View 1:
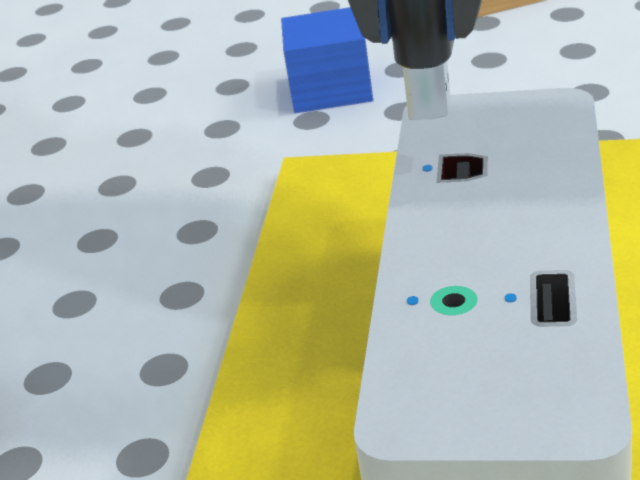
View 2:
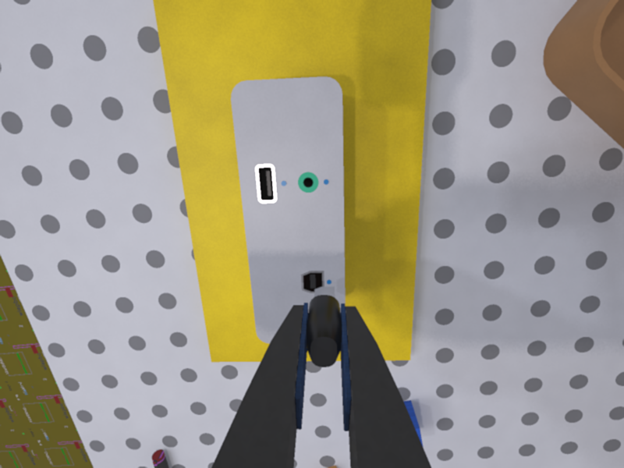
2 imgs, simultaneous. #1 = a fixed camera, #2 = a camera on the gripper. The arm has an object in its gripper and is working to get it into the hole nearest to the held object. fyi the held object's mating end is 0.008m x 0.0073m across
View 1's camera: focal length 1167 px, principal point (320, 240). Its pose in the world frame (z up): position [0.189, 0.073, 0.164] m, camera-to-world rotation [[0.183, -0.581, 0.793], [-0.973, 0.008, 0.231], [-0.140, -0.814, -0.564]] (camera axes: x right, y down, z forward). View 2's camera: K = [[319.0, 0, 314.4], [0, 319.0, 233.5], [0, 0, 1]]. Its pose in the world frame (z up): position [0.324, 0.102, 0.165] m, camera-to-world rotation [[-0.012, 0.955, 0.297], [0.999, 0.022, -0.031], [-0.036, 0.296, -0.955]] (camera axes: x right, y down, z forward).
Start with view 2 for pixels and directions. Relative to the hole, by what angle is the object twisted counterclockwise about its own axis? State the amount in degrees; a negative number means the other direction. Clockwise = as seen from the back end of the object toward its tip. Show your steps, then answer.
Across its tip, its midline runs from (314, 295) to (334, 296)
Matched to the hole, that would run from (314, 296) to (334, 295)
So it's rolled about 2° clockwise
Answer: -2

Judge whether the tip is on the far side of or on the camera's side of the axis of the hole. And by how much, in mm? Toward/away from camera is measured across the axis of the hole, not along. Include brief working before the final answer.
View 2: tip at (324, 295), hole at (312, 282)
View 1: tip at (430, 109), hole at (462, 167)
Let g be the gap along the axis, d the offset away from view 2's camera, and s the offset to the right in view 2
s ≈ 5.0 mm
In view 2 it looks 4.7 mm out along the axis: 0.44 g + 0.9 d - 0.04 s = 4.7
In view 1 it looks 11.4 mm out along the axis: 0.85 g + 0.52 d + 0.09 s = 11.4
Solving: g = 13.6 mm, d = -1.2 mm
Answer: camera's side, 1.2 mm
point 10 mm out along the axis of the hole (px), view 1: (458, 122)
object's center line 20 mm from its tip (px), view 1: (420, 11)
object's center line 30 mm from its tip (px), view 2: (323, 345)
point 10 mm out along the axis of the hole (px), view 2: (311, 293)
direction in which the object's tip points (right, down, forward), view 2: [0.04, -0.30, 0.95]
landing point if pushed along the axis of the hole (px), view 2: (324, 280)
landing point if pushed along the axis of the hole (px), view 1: (436, 170)
